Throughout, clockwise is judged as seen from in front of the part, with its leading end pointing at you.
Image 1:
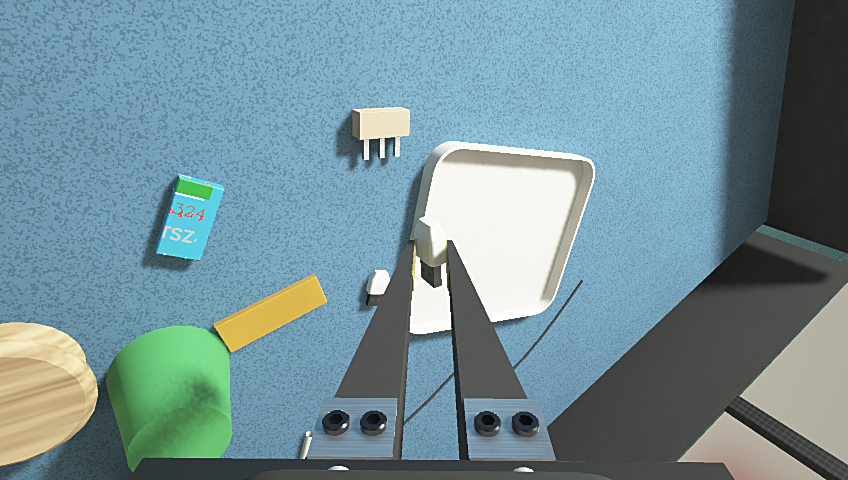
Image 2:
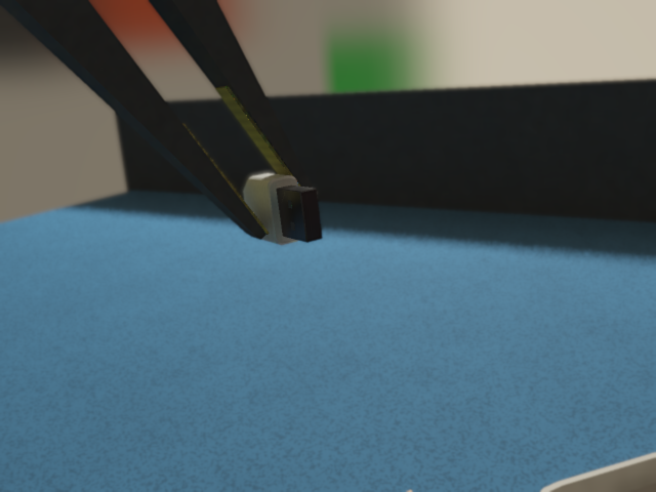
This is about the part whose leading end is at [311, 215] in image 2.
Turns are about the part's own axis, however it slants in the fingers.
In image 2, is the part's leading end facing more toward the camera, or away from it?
toward

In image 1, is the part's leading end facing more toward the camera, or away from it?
away

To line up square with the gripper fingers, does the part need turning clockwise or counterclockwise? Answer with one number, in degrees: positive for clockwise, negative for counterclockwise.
-30
